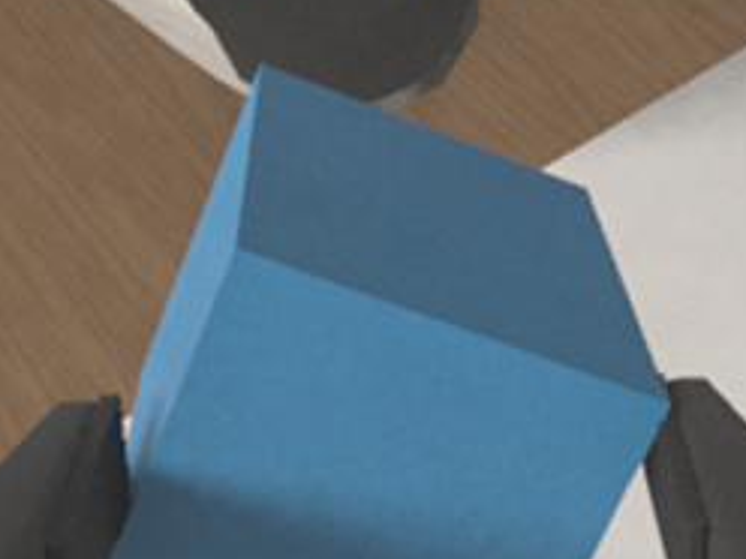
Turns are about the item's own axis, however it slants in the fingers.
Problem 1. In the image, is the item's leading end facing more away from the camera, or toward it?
away

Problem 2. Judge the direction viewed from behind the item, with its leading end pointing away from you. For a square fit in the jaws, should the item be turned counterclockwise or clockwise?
counterclockwise

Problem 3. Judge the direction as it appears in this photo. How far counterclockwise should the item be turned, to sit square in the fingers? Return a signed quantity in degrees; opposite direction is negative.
24.6
